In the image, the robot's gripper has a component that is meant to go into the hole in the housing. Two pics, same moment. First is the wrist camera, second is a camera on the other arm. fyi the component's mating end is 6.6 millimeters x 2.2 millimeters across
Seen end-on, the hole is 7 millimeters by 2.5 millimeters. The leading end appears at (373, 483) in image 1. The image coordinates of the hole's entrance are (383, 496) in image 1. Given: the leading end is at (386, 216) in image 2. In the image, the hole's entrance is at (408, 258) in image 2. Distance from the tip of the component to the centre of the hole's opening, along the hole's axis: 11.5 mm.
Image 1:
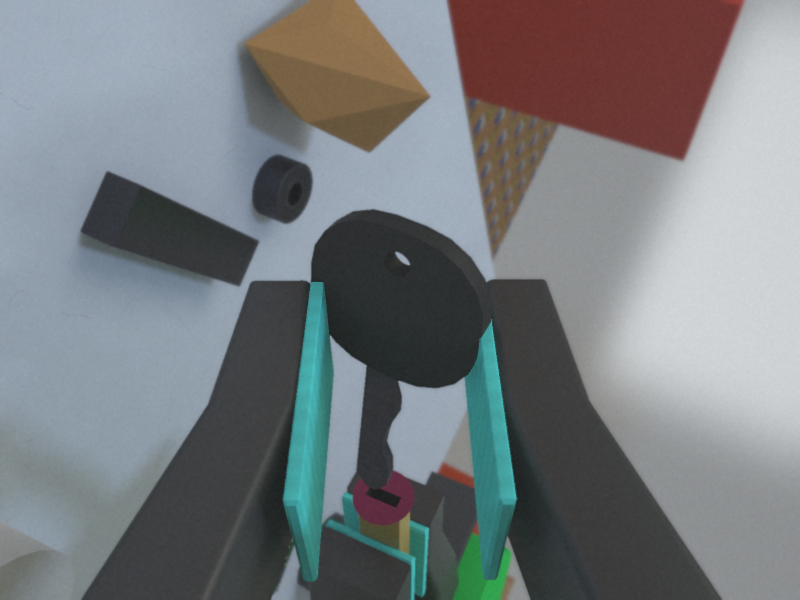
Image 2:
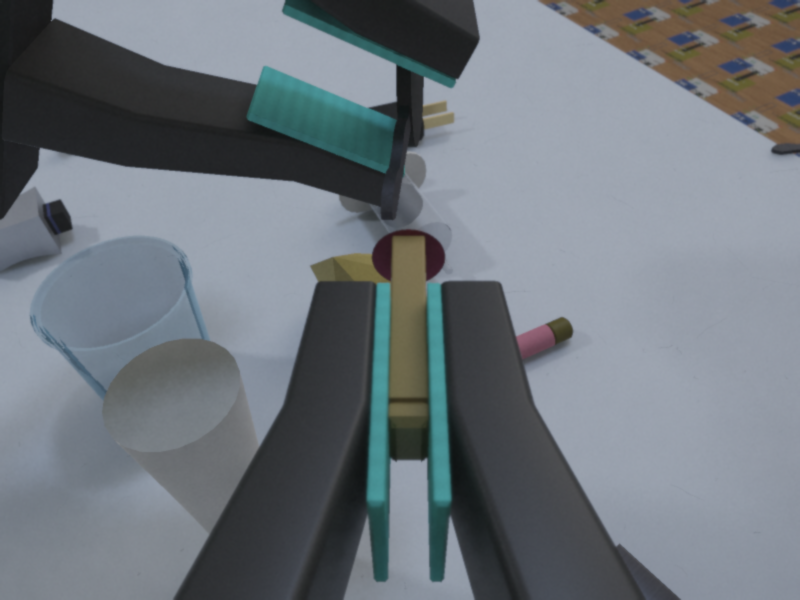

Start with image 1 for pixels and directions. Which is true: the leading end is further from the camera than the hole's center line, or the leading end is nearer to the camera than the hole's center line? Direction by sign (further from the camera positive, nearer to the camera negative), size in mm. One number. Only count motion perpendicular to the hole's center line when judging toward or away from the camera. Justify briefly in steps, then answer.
Image 1: leading end at (373, 483), hole at (383, 496)
Image 2: leading end at (386, 216), hole at (408, 258)
Let g be the gap along the axis, d the offset away from image 1's camera, and s the offset to the right in image 1
s ≈ -1.9 mm
In image 1 it looks 2.4 mm out along the axis: 0.48 g + 0.88 d + 0.01 s = 2.4
In image 2 it looks 7.7 mm out along the axis: 0.66 g - 0.36 d + 0.66 s = 7.7
Solving: g = 11.6 mm, d = -3.6 mm
So: -3.6

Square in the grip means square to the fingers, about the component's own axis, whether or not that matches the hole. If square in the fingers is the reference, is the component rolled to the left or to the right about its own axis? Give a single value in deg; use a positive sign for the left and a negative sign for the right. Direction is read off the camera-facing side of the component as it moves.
28

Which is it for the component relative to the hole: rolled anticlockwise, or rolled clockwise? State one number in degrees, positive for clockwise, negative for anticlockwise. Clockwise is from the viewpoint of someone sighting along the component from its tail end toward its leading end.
3

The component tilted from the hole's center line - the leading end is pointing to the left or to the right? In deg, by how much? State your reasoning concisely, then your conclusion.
Leading end at (373, 483)
50 mm back along its center line: (399, 278)
If it were straight, that would be at (361, 293)
The difference has a component of 39.4 px to the right
At about 7.33 px/mm, that's 39.4 / 7.33 = 5.4 mm
Its tail end leans asin(5.4 / 50) = 6° that way, so its leading end points to the left
So: left, 6 degrees

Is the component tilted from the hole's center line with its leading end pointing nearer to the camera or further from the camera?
nearer

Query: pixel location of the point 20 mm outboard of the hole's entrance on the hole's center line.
(381, 441)

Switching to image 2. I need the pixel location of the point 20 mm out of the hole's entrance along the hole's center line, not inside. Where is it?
(408, 188)

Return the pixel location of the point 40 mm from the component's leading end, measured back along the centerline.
(408, 95)

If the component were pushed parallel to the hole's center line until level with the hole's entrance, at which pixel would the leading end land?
(385, 258)

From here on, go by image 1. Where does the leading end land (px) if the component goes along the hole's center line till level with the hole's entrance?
(374, 512)

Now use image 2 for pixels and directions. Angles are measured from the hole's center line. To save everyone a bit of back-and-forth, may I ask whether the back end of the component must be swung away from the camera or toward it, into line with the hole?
Away

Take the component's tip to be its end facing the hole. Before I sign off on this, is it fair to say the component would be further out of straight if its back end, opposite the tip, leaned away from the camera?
No

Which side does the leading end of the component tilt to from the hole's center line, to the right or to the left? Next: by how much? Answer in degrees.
left, 6 degrees

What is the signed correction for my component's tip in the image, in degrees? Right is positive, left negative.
6°
